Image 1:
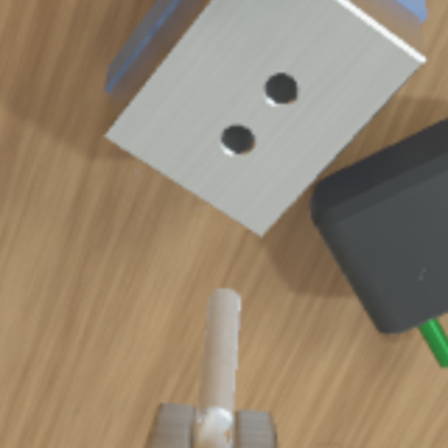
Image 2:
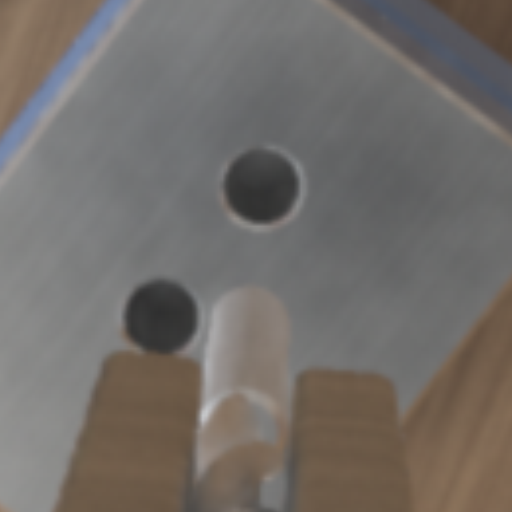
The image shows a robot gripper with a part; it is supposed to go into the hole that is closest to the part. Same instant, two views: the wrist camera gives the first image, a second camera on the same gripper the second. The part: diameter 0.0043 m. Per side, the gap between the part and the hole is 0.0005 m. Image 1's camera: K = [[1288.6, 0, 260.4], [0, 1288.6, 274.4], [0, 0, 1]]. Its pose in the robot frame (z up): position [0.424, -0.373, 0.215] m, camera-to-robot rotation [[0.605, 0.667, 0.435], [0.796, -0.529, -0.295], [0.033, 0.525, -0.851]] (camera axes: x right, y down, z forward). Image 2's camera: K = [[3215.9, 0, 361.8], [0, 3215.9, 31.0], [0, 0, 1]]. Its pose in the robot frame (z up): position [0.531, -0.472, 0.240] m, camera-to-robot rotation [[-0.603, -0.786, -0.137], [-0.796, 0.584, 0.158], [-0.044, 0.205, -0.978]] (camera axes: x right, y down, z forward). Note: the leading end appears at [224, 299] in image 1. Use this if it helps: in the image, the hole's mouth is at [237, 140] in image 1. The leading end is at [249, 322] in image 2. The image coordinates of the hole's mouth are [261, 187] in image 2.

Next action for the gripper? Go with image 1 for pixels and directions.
It's lined up and straight, so guide it straight in.
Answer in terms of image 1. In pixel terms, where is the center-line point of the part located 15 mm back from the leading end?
[218, 371]
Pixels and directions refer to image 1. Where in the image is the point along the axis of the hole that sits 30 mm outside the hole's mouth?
[229, 247]
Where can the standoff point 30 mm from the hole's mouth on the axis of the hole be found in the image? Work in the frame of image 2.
[253, 276]
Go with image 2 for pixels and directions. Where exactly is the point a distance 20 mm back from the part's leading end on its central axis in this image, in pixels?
[243, 411]
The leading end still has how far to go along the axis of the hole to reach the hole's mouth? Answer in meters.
0.0421 m
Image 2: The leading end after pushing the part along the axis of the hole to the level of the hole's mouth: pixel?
[261, 188]
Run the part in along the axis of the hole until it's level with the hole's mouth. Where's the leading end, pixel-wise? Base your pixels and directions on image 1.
[237, 140]
